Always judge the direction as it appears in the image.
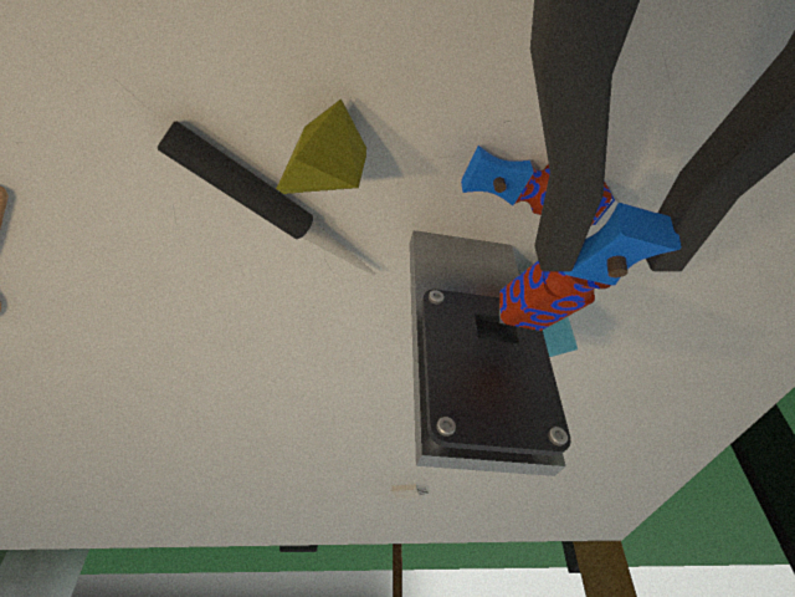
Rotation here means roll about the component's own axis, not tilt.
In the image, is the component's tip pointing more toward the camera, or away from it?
Away
